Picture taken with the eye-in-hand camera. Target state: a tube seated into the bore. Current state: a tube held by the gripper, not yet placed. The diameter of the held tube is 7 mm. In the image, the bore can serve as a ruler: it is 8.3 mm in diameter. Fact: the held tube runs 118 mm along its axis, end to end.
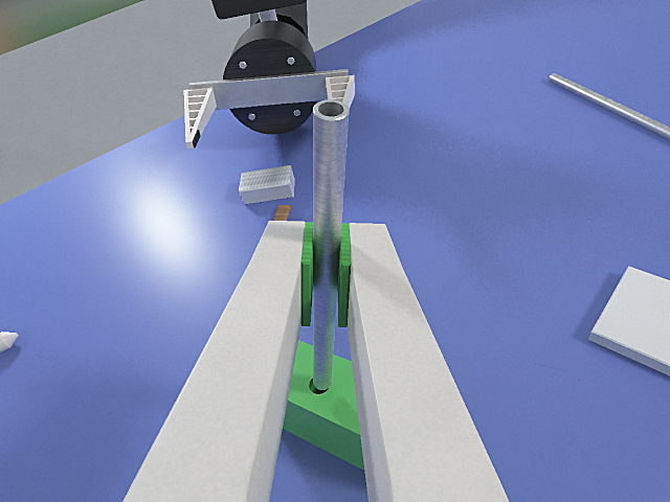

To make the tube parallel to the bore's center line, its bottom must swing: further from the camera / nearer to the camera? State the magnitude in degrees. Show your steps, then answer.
If it were straight, the tube would be seen about 32° from end-on
It's seen about 25° from end-on
Its upper end leans 32 - 25 = 7° nearer to the camera, so its bottom points further from the camera
Answer: nearer, 7°

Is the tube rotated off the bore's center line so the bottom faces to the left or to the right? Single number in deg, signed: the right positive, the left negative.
-9

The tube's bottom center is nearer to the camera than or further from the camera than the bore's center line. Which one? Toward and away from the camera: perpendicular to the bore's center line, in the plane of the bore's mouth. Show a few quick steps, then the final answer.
Bottom at (322, 381), bore at (319, 384)
Gap along the axis ≈ 4.4 mm
Pushed straight in, it lands at (324, 387)
Its miss has a component of 4.5 px nearer to the camera
Scale that way ≈ 2.27 px/mm
Offset = 4.5 / 2.27 = 2.0 mm
Answer: nearer

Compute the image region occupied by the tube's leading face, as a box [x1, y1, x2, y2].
[313, 373, 331, 390]

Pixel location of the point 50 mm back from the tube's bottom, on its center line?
(324, 307)

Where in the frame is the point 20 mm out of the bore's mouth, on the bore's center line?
(309, 356)

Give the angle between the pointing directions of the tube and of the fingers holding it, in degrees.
71°

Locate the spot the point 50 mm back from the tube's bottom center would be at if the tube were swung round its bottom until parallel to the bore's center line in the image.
(292, 298)

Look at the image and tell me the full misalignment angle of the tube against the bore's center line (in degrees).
12°
